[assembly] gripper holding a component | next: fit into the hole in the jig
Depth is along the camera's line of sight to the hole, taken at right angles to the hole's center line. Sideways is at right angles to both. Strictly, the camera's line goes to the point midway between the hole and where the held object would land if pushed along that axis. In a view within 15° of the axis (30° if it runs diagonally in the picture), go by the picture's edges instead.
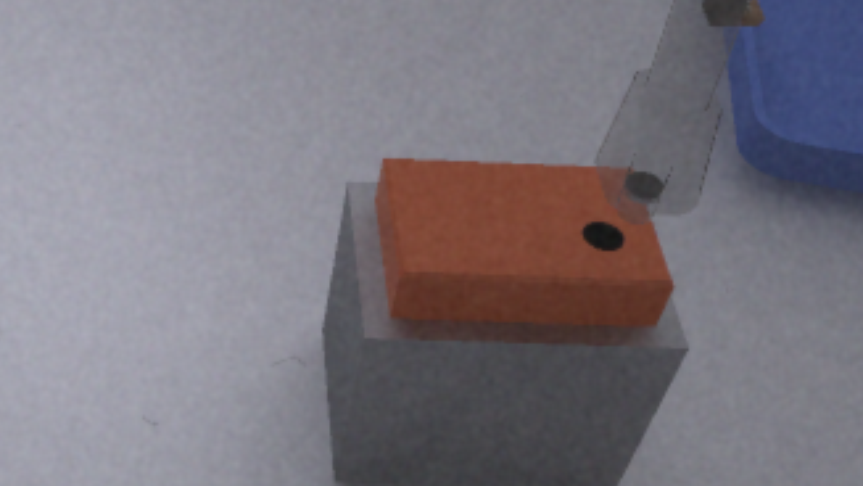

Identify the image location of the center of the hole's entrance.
(603,236)
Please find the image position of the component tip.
(634,211)
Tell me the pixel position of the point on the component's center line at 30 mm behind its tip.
(694,47)
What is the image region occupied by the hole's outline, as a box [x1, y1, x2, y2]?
[583, 222, 623, 250]
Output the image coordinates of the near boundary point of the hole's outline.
(598,248)
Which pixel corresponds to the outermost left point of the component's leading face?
(616,205)
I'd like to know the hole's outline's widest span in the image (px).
42 px
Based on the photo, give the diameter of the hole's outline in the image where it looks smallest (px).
26 px
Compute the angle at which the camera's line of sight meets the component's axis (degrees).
46°
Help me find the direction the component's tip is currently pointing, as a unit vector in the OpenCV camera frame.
[0.00, 0.60, 0.80]
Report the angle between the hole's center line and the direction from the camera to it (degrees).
50°
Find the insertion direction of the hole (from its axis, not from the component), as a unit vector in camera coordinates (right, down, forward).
[-0.07, 0.65, 0.75]
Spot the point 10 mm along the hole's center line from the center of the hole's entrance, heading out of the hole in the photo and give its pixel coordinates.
(622,188)
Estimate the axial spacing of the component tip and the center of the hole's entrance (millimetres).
11.4 mm
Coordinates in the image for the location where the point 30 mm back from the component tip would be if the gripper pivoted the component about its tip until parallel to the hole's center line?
(706,38)
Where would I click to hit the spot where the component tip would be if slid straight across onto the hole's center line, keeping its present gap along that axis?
(625,181)
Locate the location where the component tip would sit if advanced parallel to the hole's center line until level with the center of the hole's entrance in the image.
(612,265)
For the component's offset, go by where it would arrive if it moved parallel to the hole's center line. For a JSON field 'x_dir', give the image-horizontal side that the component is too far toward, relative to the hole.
right
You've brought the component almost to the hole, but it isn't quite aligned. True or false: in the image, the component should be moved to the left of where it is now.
True
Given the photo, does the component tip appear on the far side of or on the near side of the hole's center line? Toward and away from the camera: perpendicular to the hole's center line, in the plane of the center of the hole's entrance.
near side
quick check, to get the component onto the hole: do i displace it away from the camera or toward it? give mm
away from the camera, 5.9 mm
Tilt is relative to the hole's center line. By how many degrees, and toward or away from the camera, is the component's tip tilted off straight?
5 degrees, away from the camera.
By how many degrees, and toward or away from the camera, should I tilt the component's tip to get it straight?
5 degrees, toward the camera.
